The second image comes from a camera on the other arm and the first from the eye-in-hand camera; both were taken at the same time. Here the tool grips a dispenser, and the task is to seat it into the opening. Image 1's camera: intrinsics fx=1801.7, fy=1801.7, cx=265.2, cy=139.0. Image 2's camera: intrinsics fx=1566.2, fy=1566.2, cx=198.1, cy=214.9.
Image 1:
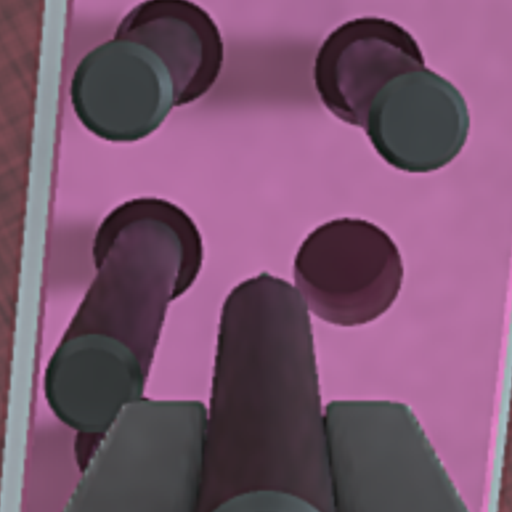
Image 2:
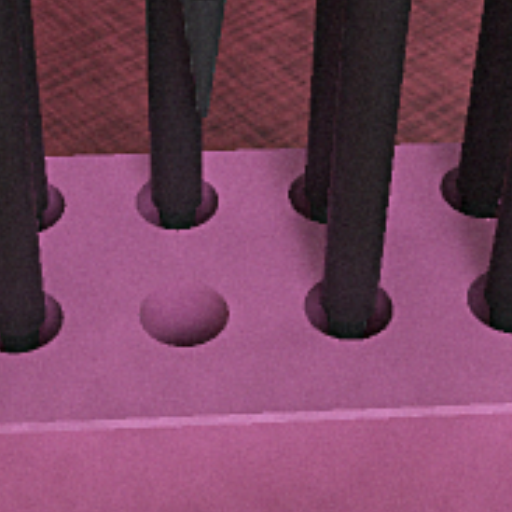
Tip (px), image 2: (203,114)
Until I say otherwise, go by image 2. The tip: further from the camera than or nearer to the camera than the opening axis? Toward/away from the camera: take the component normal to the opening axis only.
Further
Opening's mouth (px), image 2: (184,313)
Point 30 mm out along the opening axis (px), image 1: (360,316)
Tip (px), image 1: (265,277)
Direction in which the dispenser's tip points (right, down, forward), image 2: [0.00, 0.73, 0.69]
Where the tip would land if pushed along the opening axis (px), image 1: (265,236)
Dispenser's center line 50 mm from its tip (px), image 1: (265,378)
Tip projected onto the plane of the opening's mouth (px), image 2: (202,262)
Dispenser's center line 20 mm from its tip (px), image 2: (203,5)
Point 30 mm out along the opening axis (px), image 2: (182,172)
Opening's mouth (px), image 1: (348,272)
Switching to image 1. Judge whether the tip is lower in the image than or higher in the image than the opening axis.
Higher
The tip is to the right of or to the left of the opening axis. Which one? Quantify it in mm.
Left, 11 mm
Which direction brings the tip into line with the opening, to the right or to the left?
Right
